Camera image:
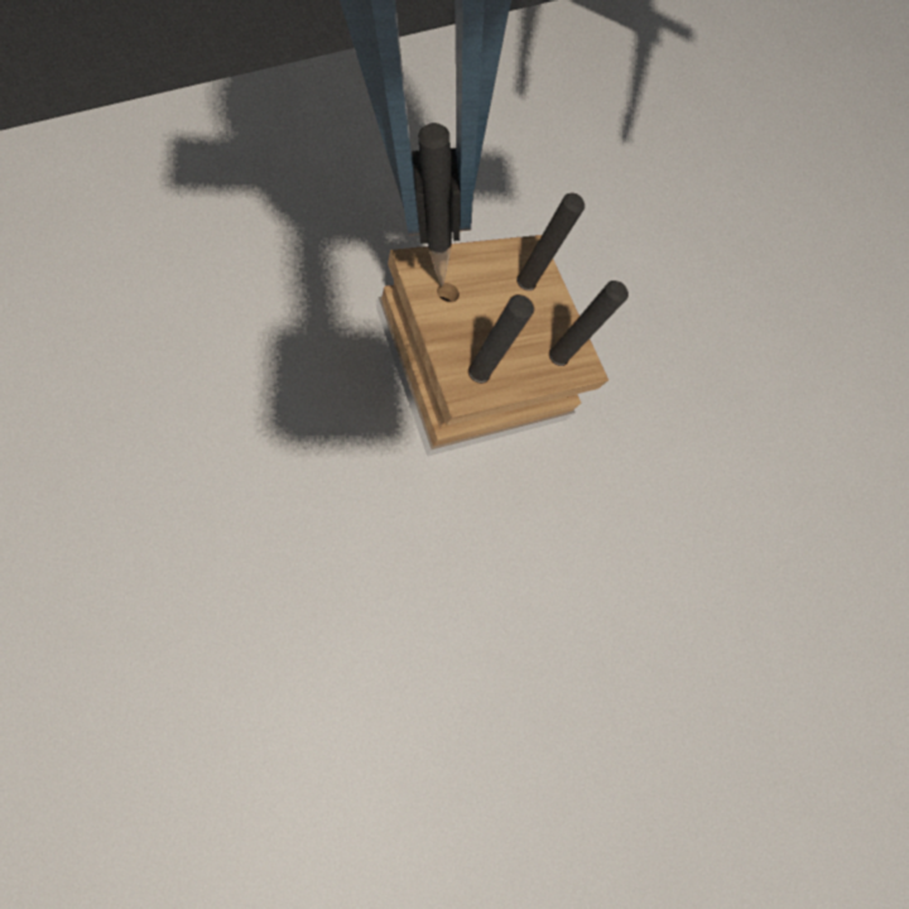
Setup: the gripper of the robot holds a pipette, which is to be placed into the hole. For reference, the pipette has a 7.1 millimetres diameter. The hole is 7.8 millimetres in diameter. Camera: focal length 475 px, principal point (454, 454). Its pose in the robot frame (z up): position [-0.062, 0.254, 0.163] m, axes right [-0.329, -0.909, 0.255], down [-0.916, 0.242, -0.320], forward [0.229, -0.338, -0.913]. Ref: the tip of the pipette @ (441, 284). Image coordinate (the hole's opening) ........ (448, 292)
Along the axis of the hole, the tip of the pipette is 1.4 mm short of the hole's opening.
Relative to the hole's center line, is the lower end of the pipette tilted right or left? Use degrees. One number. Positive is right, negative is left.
13
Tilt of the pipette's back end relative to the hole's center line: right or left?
Left
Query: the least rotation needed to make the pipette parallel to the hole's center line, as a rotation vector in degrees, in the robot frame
[16, -1, 0]
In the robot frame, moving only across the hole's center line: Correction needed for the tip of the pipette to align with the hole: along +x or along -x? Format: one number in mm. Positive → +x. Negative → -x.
-2.7
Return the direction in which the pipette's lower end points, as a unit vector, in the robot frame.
[-0.01, -0.27, -0.96]
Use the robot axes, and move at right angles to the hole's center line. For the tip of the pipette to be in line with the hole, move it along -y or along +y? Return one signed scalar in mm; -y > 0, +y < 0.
1.8
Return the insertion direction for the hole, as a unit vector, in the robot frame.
[0.00, 0.00, -1.00]
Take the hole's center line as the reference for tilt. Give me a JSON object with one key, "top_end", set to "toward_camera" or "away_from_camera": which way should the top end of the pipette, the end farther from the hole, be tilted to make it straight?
{"top_end": "away_from_camera"}
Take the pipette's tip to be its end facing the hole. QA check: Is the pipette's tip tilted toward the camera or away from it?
The tip is tilted 9° away from the camera.
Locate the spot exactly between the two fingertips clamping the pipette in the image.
(438, 222)
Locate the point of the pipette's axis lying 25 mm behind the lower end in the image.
(439, 231)
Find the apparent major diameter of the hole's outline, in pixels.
23
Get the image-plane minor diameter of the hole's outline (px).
18
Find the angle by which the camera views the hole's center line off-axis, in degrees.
40
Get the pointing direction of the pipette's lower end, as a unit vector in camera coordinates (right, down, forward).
[0.01, 0.25, 0.97]
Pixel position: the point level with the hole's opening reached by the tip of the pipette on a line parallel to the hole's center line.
(440, 286)
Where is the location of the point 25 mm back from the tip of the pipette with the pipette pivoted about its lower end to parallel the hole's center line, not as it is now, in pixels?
(462, 227)
